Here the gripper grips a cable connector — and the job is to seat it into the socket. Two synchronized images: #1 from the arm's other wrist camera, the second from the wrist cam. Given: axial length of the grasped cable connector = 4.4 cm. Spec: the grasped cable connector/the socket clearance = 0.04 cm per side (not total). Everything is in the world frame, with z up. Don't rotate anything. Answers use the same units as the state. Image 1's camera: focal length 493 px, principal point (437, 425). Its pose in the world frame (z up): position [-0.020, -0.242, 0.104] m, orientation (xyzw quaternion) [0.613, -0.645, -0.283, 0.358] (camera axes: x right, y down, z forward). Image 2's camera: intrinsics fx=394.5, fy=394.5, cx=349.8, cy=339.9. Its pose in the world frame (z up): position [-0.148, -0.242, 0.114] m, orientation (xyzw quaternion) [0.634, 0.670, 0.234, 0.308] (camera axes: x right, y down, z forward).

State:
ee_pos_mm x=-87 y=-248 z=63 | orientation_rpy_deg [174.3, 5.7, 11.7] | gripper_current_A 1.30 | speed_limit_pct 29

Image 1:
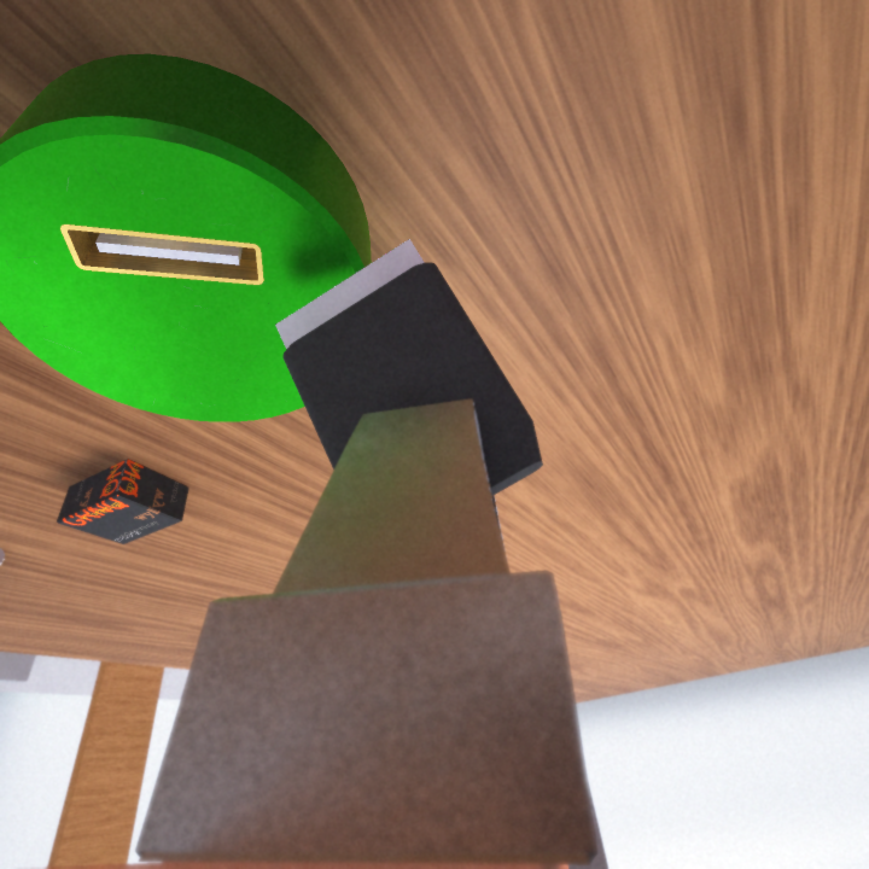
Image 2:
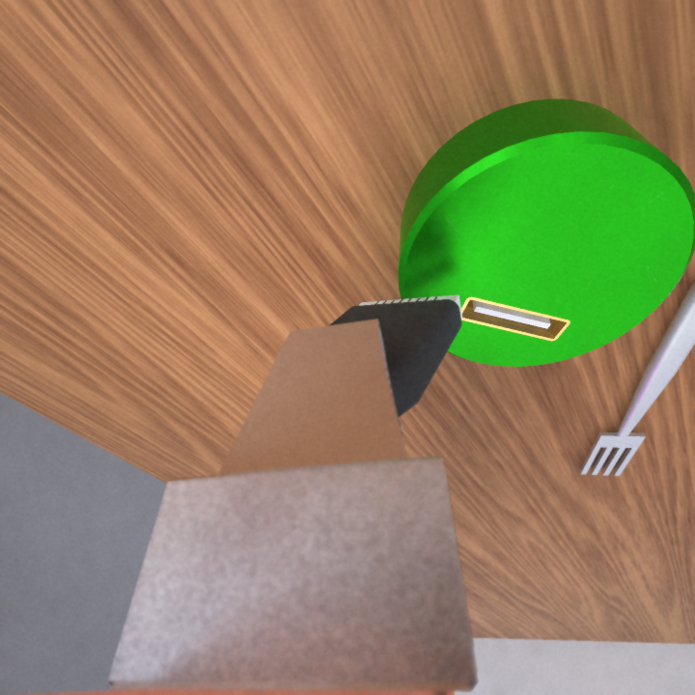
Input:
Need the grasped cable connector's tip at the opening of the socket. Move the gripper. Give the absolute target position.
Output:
x=-82 y=-218 z=58
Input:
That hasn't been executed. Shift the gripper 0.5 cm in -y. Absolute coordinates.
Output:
x=-87 y=-253 z=63
